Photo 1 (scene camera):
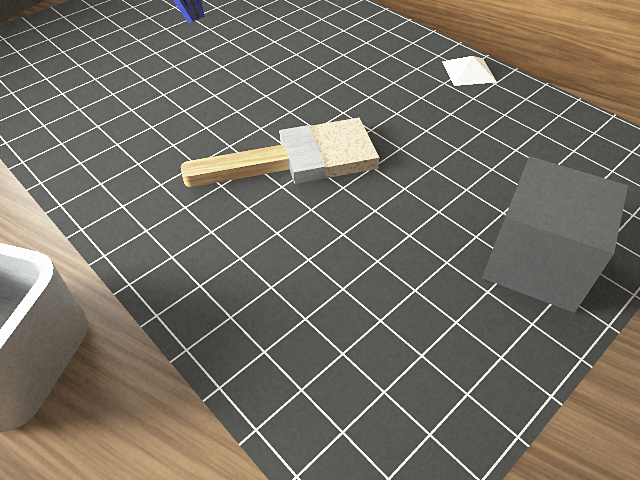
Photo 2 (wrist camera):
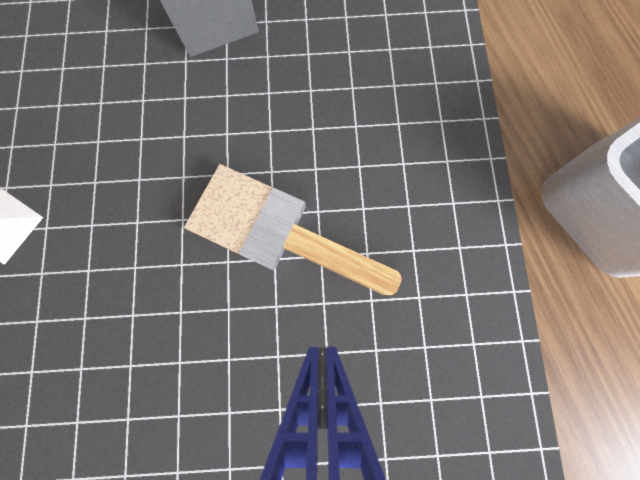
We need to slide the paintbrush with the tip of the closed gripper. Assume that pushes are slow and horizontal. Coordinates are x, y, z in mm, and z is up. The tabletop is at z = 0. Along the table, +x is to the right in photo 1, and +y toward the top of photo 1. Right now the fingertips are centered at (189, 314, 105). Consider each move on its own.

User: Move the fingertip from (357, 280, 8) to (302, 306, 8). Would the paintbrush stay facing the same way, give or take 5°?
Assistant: No

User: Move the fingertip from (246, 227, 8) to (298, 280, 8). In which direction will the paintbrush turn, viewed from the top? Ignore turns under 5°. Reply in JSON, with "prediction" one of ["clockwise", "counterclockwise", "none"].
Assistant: {"prediction": "counterclockwise"}

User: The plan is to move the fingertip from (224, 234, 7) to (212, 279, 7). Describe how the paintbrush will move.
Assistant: It slides, and turns clockwise by about 20° (seen from above).
